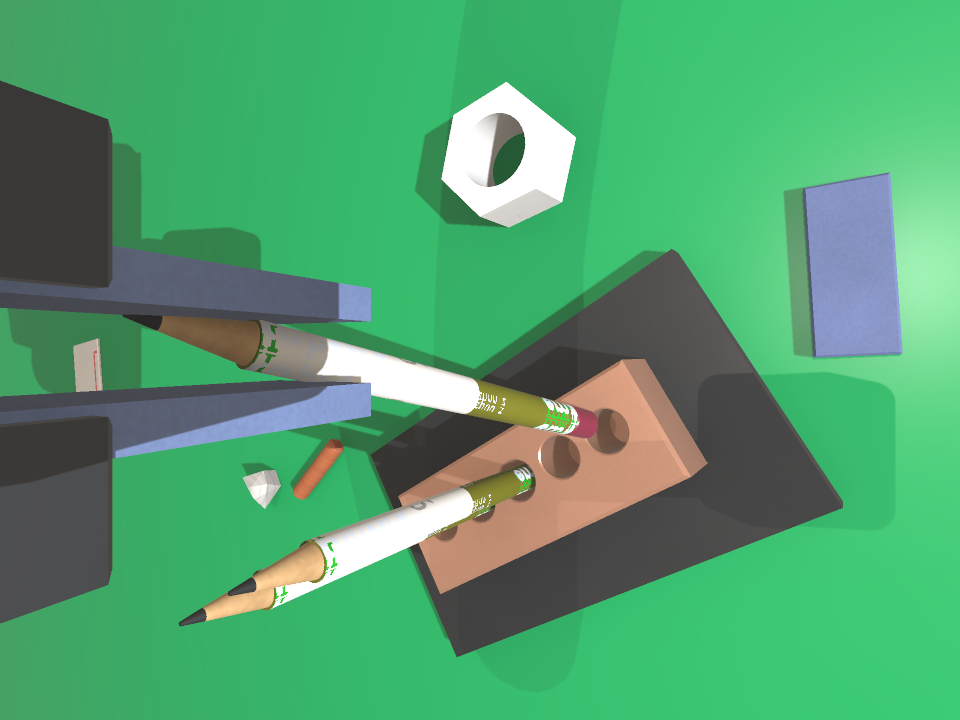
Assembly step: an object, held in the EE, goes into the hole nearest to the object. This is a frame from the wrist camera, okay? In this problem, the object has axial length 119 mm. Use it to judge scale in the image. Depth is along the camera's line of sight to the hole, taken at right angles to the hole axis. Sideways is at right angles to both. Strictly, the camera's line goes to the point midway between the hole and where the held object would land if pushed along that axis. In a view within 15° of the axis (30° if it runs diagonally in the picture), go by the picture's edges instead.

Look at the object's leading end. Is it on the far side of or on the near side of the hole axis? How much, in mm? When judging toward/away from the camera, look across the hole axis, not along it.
Far side, 3.8 mm

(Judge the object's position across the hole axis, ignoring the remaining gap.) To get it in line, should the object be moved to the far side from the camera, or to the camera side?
To the camera side, 3.8 mm.

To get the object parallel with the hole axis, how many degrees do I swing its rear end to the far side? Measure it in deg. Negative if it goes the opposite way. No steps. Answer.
-4.1

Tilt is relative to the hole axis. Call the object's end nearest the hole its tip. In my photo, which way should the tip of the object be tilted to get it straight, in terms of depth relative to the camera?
Away from the camera

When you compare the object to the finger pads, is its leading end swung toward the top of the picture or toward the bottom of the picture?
Down

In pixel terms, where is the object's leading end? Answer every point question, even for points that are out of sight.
(587, 424)

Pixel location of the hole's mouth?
(605, 431)

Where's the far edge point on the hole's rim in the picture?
(585, 437)

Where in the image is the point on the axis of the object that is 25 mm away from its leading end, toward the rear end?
(536, 412)

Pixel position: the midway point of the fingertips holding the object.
(326, 352)

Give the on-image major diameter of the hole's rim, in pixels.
46 px

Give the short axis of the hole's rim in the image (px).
42 px

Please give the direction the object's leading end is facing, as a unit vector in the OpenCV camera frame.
[0.65, 0.21, 0.73]

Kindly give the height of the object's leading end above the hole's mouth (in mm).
1.9 mm

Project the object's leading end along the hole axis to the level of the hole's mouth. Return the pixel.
(589, 423)
